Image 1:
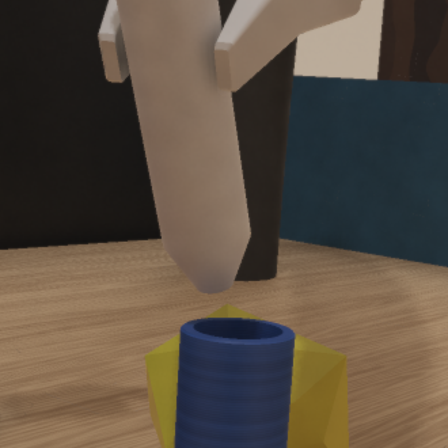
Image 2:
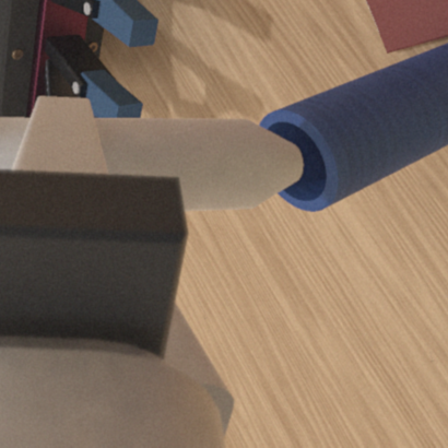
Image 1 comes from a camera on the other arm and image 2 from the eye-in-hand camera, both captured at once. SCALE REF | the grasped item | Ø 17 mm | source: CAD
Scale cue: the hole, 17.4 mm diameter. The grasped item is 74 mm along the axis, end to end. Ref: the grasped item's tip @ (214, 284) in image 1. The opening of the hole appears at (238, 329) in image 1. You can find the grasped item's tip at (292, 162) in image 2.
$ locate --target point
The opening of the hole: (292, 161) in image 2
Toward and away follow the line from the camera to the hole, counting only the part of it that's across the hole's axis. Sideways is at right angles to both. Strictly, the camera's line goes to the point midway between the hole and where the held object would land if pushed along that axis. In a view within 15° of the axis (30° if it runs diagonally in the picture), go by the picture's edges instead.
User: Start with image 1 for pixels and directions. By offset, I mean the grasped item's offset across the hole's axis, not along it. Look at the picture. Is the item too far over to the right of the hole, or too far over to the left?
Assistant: left
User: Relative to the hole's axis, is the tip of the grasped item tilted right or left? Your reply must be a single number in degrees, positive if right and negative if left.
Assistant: 11
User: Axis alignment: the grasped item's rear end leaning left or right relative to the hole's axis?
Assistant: left
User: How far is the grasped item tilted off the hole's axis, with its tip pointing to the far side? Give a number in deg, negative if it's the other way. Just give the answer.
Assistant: 18
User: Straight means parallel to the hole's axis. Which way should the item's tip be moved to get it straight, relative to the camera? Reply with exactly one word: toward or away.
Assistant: toward
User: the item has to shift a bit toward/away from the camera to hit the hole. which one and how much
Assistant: toward, 6 mm
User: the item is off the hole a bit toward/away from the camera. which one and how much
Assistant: away, 6 mm
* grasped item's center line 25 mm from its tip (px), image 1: (195, 166)
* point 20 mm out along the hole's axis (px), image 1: (244, 226)
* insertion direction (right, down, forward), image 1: [-0.08, 0.98, 0.18]
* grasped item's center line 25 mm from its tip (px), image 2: (173, 164)
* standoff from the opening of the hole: 7 mm
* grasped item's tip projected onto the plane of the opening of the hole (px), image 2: (317, 151)
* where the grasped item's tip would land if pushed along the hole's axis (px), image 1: (212, 320)
